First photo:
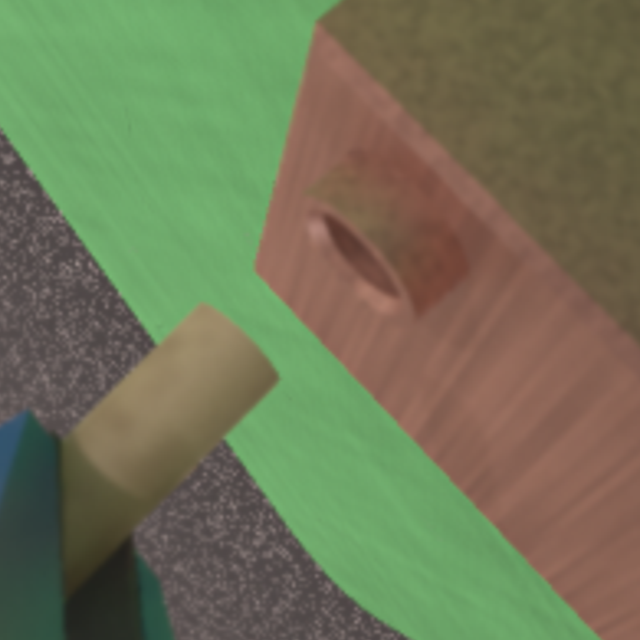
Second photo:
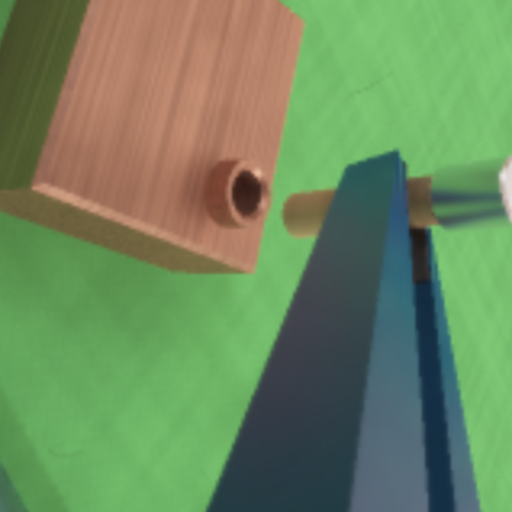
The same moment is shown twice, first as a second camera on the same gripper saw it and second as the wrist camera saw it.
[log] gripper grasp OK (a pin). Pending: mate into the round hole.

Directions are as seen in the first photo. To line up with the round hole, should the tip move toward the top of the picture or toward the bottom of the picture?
down

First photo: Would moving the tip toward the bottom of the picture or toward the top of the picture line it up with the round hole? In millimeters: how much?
0.9 mm down

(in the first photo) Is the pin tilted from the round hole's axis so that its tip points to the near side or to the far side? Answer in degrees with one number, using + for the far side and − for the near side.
-2

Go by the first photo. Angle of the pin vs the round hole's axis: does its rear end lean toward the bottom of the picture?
yes

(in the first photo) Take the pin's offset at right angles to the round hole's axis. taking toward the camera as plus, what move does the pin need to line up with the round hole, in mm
-4.1 mm

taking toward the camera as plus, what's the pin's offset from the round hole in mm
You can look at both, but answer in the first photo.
+4.1 mm

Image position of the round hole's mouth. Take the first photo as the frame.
(353, 262)

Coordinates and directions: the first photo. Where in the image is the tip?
(239, 342)

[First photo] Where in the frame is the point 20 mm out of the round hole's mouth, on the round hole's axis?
(141, 444)

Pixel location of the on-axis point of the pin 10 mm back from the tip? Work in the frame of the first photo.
(136, 446)

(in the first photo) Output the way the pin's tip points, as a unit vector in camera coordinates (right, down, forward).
[0.71, -0.69, 0.15]

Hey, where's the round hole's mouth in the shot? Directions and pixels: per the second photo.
(250, 193)

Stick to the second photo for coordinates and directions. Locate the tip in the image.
(297, 215)

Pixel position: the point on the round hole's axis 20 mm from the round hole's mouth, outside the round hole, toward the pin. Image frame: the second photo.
(344, 189)

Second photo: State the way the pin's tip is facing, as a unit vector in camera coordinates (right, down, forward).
[-0.82, 0.17, 0.55]

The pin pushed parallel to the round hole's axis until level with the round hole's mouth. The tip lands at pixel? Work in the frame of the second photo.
(246, 216)

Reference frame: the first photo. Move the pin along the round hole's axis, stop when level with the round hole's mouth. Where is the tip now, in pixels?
(358, 240)

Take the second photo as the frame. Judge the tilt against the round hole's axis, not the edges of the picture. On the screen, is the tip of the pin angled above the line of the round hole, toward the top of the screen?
No

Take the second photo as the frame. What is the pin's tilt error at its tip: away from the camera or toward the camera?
The tip is off by 3° away from the camera.

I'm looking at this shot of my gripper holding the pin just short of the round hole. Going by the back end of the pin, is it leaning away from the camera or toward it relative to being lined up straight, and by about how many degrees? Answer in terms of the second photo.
Toward the camera, 3°
